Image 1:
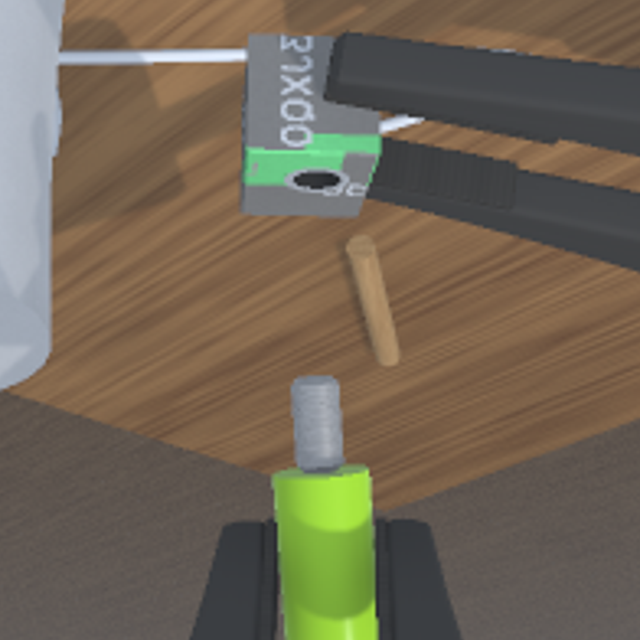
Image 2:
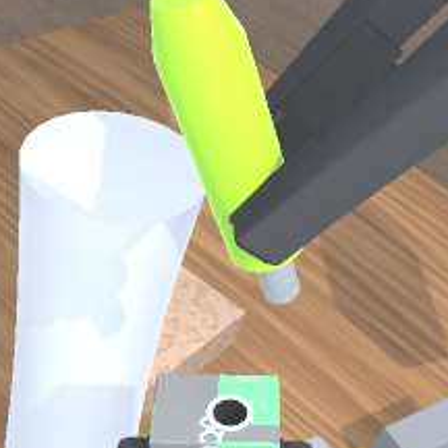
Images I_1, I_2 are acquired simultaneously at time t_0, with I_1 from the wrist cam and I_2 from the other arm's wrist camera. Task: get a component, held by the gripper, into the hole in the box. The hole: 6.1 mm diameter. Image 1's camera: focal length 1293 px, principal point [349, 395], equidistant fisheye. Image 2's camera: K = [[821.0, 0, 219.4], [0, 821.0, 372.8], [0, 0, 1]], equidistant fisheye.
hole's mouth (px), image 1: [316, 180]
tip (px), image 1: [314, 376]
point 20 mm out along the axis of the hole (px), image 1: [317, 332]
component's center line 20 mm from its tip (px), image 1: [326, 547]
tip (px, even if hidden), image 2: [283, 293]
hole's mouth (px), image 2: [230, 412]
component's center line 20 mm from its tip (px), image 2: [251, 197]
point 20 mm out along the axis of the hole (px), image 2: [231, 331]
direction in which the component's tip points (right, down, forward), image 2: [0.27, 0.58, 0.76]
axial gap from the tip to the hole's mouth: 27.3 mm
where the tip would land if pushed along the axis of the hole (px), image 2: [273, 408]
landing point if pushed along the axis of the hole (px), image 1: [313, 156]
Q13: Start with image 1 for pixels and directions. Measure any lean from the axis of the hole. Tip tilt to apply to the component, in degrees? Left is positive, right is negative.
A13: -4°
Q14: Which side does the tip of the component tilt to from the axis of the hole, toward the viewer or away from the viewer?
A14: toward
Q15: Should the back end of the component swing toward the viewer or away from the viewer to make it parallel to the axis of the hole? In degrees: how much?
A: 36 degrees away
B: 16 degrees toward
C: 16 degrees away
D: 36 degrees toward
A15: B
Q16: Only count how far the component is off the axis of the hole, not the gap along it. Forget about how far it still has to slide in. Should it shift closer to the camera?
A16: No
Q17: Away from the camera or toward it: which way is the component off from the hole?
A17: toward
